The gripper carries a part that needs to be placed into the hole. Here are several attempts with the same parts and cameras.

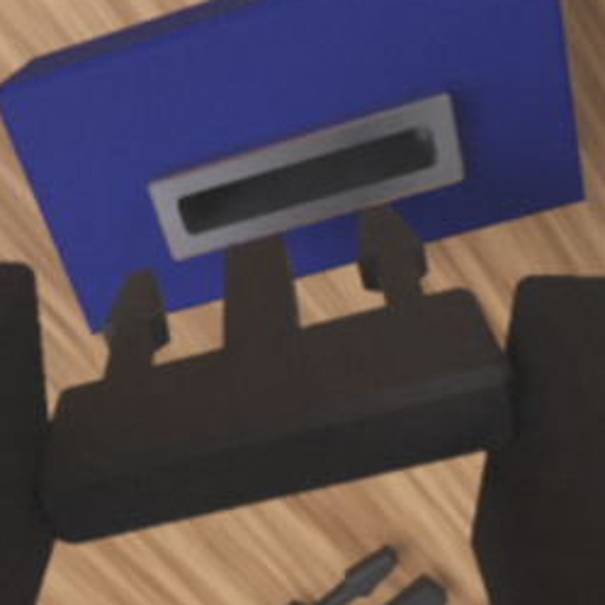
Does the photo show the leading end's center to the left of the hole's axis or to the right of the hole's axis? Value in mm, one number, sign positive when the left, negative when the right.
6.1
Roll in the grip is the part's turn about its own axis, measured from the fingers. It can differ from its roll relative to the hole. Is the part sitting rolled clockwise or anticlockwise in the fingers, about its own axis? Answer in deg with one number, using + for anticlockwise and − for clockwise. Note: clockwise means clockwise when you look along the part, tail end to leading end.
17
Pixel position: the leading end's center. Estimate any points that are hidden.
[258, 256]
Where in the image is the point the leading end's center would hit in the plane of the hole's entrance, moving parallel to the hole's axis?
[258, 191]

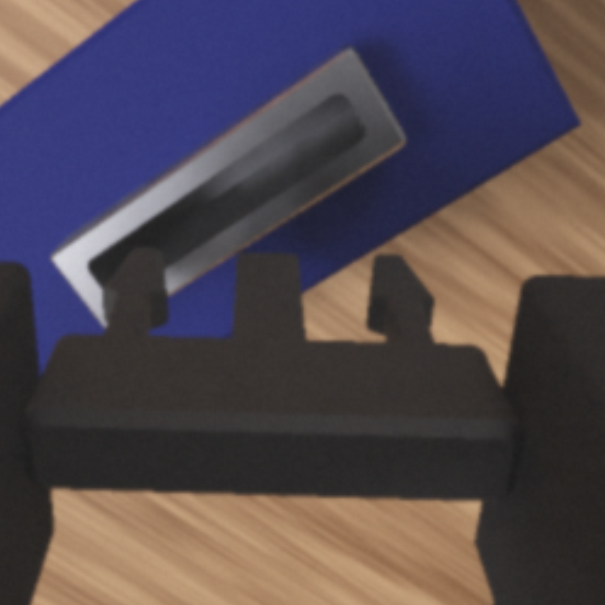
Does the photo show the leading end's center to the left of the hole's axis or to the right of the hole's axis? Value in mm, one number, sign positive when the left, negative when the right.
-6.7
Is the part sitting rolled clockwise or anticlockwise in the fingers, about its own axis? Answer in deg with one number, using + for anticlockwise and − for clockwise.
0
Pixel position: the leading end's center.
[266, 269]
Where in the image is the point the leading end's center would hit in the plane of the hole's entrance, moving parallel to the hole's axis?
[267, 265]
